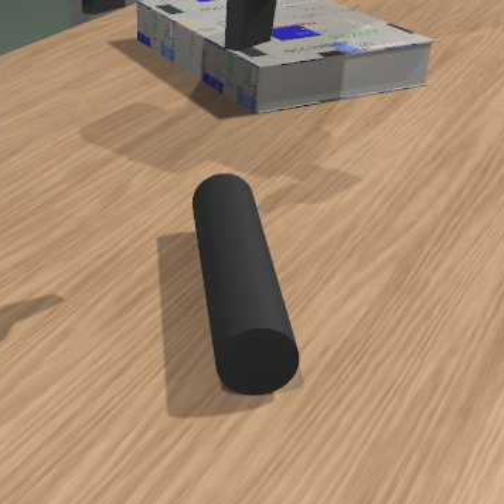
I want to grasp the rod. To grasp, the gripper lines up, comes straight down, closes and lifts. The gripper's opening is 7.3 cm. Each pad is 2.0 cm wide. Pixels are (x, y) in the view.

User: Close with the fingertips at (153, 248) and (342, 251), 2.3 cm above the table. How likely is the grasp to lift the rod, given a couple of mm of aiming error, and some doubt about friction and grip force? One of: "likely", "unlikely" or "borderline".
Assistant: unlikely
